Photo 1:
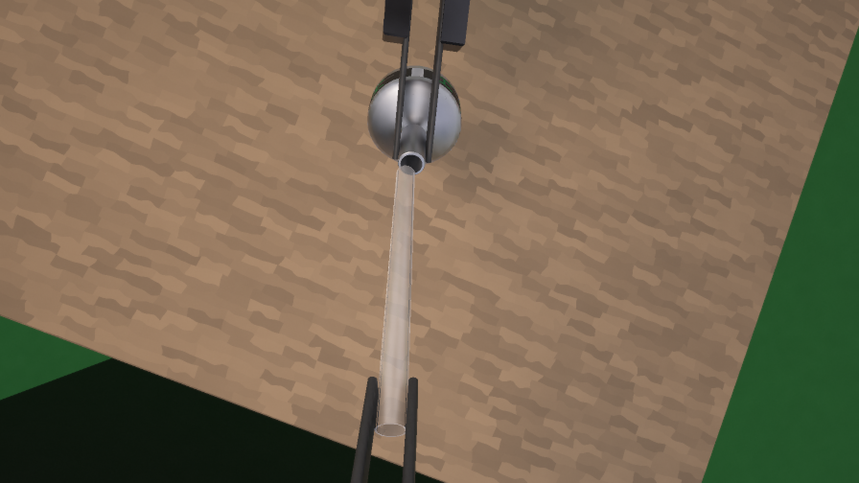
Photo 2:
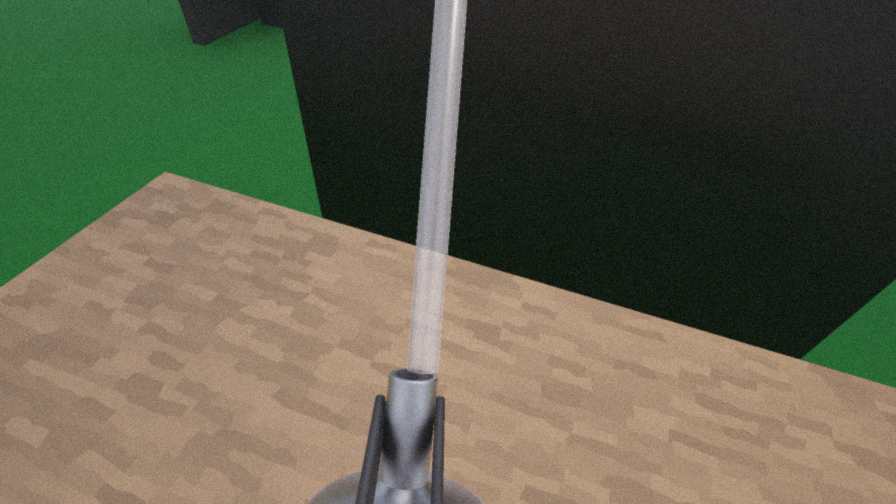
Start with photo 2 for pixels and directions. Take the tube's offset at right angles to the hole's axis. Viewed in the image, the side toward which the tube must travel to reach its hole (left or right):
Left
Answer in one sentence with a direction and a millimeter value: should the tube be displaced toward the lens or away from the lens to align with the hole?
It should be displaced 6 mm toward the lens.
